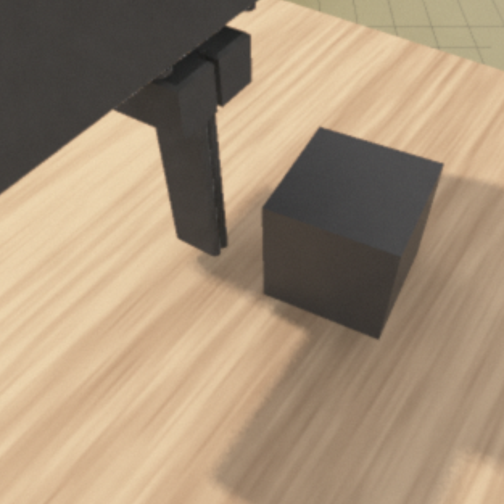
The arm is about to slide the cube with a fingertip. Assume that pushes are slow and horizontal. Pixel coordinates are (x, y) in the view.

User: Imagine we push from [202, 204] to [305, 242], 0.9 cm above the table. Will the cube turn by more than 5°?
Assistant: No.
